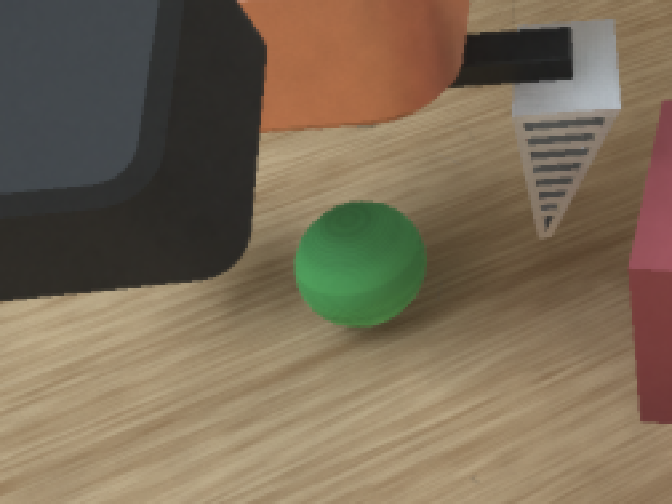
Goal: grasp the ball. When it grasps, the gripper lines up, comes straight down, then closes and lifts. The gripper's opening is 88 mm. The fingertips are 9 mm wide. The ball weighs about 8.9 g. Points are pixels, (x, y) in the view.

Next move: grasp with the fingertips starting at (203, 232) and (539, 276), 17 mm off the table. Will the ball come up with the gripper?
Yes.
